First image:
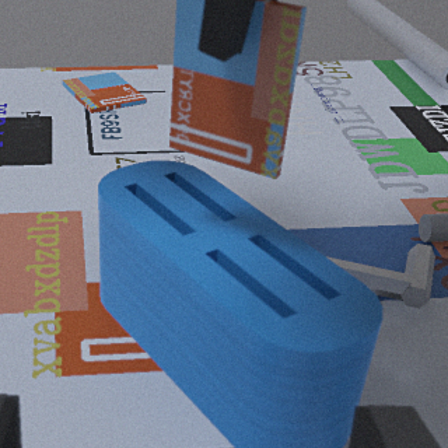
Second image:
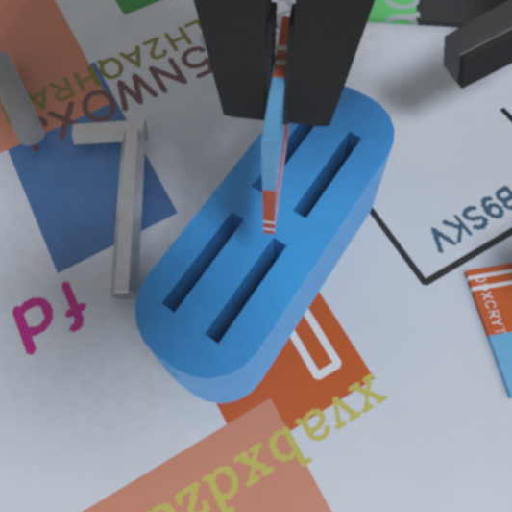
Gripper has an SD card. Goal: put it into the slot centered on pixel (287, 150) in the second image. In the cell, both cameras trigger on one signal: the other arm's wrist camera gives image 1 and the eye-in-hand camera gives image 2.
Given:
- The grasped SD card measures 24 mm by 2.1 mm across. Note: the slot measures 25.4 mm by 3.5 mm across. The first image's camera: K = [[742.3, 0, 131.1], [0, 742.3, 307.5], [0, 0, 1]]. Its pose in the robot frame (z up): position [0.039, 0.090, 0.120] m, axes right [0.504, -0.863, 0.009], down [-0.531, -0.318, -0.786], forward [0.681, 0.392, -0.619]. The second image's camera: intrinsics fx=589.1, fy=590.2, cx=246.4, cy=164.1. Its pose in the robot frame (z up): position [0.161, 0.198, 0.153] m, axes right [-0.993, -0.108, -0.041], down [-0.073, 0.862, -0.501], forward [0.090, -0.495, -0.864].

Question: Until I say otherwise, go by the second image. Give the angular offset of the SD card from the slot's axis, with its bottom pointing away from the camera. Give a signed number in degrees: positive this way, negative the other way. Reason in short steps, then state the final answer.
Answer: Bottom at [276, 178]
30 mm back along its center line: [279, 82]
If it were straight, that would be at [277, 84]
The difference has a component of 1.7 px farther from the camera
At about 5.22 px/mm, that's 1.7 / 5.22 = 0.3 mm
Its upper end leans asin(0.3 / 30) = 1° that way, so its bottom points closer to the camera
Final answer: -1

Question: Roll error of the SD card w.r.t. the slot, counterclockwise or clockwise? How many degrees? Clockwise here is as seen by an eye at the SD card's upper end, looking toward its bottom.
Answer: counterclockwise, 26°

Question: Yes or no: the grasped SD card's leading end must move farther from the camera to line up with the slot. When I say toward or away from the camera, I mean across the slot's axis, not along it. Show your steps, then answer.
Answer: The second image: bottom at [276, 178], slot at [287, 150]
The first image: bottom at [223, 161], slot at [292, 265]
Let g be the gap along the axis, d the offset away from the second image's camera, and s the offset to the right in the second image
s ≈ -2.1 mm
In the second image it looks -5.6 mm out along the axis: 0.52 g + 0.85 d + 0.01 s = -5.6
In the first image it looks 18.4 mm out along the axis: 0.83 g - 0.11 d - 0.55 s = 18.4
Solving: g = 18.4 mm, d = -17.8 mm
Final answer: yes
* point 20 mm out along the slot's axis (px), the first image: [307, 178]
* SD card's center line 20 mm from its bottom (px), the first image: [233, 63]
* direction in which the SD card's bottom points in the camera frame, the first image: [-0.02, 0.78, 0.63]
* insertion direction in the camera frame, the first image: [-0.01, 0.79, 0.62]
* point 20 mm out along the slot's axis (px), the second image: [289, 100]
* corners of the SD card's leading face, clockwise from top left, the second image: [279, 127], [289, 128], [274, 234], [263, 233]
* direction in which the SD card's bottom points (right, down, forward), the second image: [0.03, 0.51, 0.86]
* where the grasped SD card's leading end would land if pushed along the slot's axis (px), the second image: [276, 218]
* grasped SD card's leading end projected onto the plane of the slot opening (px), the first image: [215, 238]
